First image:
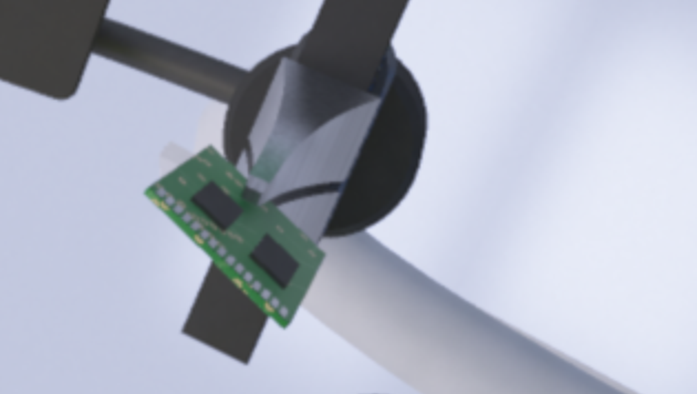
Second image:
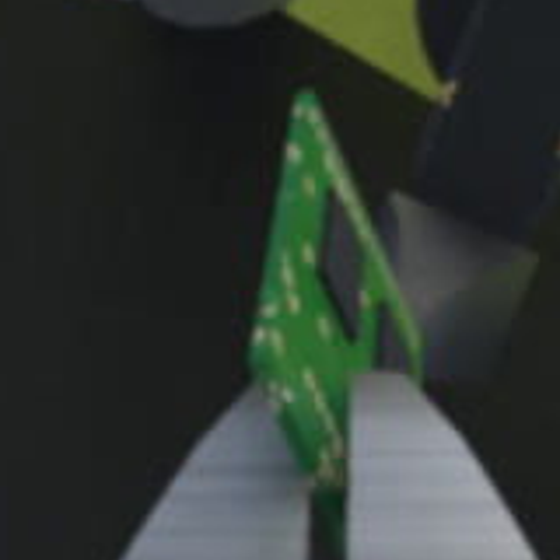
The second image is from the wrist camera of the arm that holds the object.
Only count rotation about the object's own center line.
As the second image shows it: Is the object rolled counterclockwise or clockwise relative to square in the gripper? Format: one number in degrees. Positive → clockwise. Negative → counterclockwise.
-20

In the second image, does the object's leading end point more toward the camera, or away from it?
Away

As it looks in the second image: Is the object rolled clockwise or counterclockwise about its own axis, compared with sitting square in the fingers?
Counterclockwise
